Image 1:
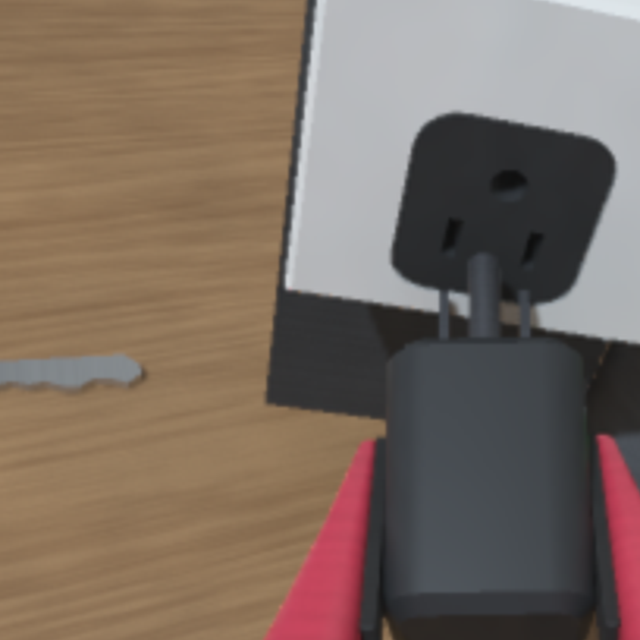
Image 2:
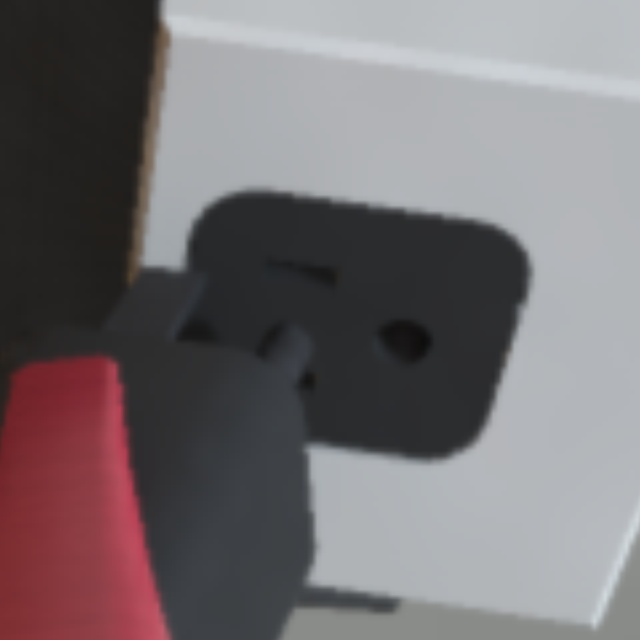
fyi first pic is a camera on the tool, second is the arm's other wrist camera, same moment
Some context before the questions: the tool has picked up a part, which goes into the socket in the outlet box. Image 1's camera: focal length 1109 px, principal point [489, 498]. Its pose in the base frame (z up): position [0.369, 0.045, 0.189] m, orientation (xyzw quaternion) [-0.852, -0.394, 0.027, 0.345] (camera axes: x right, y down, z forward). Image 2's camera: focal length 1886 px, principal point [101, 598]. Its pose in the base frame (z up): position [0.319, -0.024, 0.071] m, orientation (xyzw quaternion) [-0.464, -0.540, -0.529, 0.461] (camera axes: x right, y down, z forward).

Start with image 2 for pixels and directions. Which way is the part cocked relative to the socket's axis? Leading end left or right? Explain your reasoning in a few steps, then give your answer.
Leading end at [232, 332]
20 mm back along its center line: [158, 465]
If it were straight, that would be at [217, 470]
The difference has a component of 59.8 px left
At about 11.14 px/mm, that's 59.8 / 11.14 = 5.4 mm
Its rear end leans asin(5.4 / 20) = 16° that way, so its leading end points right
Answer: right
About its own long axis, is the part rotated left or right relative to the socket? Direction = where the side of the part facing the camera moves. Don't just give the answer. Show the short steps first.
Across its leading end, its midline runs from [154, 322] to [313, 343]
Matched to the socket, that would run from [153, 307] to [312, 359]
So it's rolled about 14° left
Answer: left
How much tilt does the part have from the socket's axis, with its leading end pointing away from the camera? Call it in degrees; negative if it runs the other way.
-1
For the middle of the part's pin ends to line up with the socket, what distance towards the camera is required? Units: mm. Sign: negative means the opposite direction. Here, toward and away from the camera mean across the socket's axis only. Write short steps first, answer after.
Image 2: leading end at [232, 332], socket at [342, 334]
Image 1: leading end at [484, 282], socket at [499, 218]
Let g be the gap along the axis, d the offset away from image 2's camera, and s the offset to the right in image 2
s ≈ -10.6 mm
In image 2 it looks 0.1 mm out along the axis: 0.61 g + 0.79 d + 0.04 s = 0.1
In image 1 it looks -3.0 mm across the axis (right is positive): 0.98 d + 0.18 s = -3.0
Solving: g = 2.3 mm, d = -1.1 mm
Answer: -1.1
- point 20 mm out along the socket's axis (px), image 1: [504, 308]
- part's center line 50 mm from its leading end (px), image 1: [489, 587]
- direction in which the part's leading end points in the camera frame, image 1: [-0.02, -0.92, 0.39]
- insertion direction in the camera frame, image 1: [-0.03, -0.78, 0.62]
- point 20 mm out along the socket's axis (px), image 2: [336, 471]
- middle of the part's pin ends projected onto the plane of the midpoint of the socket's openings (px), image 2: [234, 317]
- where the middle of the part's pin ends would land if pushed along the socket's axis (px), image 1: [483, 272]
